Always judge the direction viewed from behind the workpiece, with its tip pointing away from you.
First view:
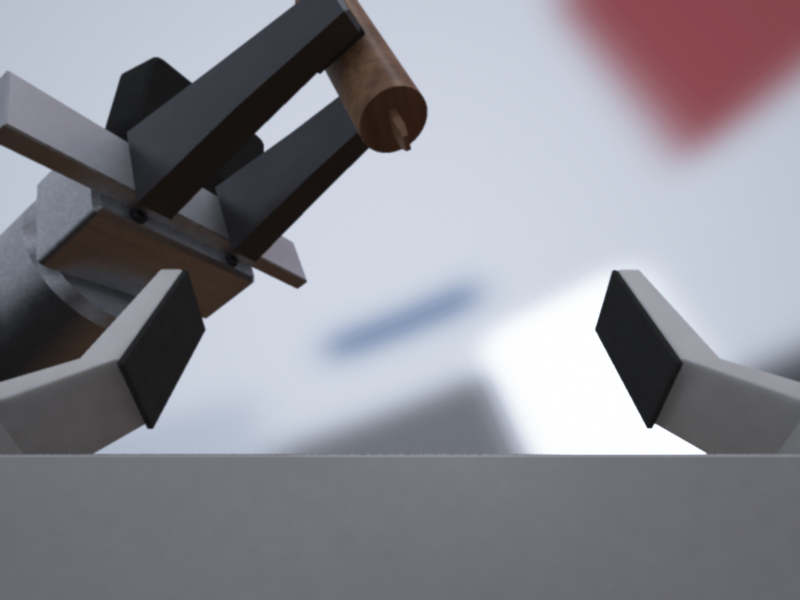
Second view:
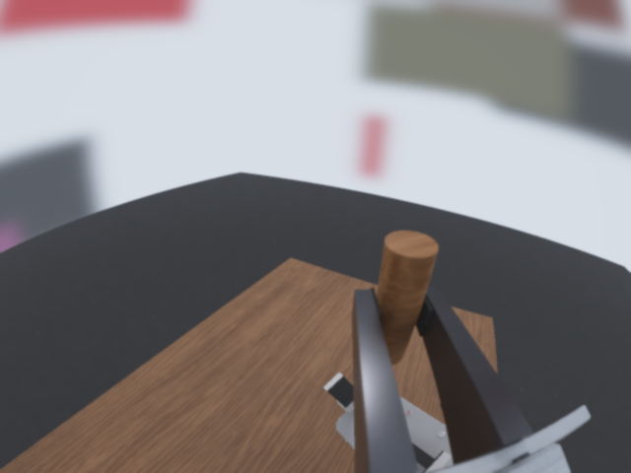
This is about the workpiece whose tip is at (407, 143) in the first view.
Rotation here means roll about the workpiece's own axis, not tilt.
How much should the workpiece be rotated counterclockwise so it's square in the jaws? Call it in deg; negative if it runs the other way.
-20
